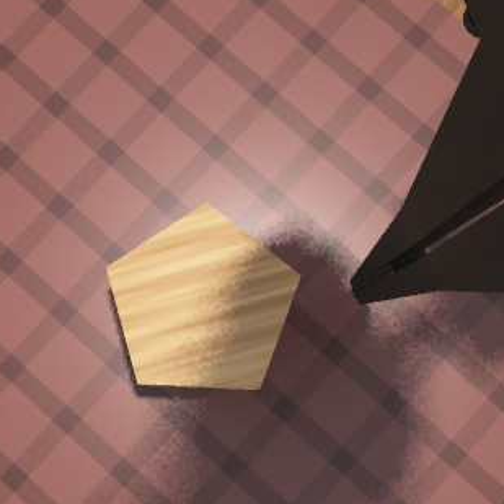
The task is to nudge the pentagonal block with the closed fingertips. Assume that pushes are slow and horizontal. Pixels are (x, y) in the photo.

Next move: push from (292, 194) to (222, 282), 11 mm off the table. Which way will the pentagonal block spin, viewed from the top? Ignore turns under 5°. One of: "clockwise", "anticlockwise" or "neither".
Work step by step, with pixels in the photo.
In the photo, it goes mostly down.
The center of mass is at (201, 308).
The push's line passes through the center of mass.
Pushing down, through the center of mass, slides it with almost no turn.
Answer: neither
